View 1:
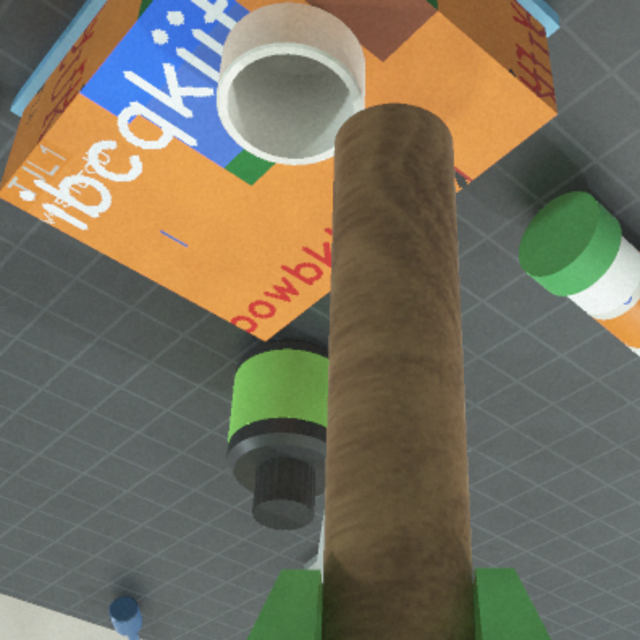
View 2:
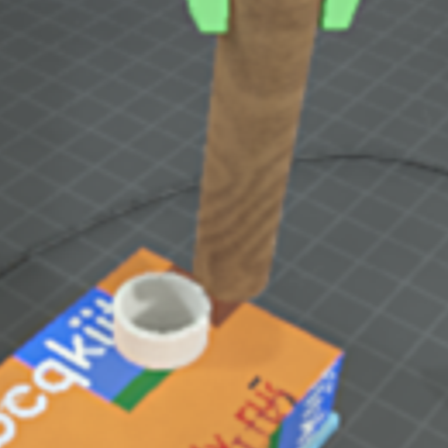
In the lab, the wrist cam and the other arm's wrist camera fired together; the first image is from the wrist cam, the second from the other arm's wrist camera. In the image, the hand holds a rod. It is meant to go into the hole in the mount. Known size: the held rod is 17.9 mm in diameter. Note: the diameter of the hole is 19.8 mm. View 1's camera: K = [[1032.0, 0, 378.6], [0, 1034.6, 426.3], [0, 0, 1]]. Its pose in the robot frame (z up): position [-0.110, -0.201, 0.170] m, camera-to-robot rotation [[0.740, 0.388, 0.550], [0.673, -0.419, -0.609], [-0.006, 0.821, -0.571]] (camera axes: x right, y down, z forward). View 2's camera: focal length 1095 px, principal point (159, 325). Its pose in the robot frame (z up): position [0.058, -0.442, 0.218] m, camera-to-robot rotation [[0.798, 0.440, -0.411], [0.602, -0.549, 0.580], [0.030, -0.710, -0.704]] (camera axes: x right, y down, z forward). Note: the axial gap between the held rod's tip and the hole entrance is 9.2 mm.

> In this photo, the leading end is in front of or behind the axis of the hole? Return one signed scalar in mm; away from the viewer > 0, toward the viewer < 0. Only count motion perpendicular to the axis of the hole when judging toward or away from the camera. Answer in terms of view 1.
-1.3

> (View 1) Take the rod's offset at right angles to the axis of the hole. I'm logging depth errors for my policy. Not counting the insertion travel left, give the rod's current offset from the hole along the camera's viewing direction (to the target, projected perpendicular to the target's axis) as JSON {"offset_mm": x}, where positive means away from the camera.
{"offset_mm": -1.3}

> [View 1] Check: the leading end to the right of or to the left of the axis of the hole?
Right

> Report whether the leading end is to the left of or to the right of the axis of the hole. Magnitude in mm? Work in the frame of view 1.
16.0 mm right

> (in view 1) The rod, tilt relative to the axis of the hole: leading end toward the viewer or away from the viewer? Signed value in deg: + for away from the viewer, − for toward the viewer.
-7

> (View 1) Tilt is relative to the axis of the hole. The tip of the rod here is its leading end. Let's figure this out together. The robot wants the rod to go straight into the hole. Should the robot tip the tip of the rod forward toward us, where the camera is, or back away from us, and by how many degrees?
Back away from us, 7 degrees.

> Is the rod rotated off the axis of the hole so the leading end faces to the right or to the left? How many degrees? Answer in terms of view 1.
1° left
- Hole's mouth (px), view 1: (290, 108)
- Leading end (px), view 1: (393, 147)
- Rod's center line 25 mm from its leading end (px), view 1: (395, 284)
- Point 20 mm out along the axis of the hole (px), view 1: (282, 198)
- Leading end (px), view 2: (230, 272)
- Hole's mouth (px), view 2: (161, 304)
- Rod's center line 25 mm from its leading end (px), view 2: (241, 196)
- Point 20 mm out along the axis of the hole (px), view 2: (164, 240)
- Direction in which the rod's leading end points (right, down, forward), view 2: [-0.05, 0.62, 0.78]
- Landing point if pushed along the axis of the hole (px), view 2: (227, 300)
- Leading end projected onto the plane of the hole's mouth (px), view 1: (393, 107)

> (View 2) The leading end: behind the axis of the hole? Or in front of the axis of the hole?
Behind

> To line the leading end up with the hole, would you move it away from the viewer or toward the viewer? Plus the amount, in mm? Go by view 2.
2.9 mm toward

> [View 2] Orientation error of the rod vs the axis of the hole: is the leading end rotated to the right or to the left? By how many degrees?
1° left
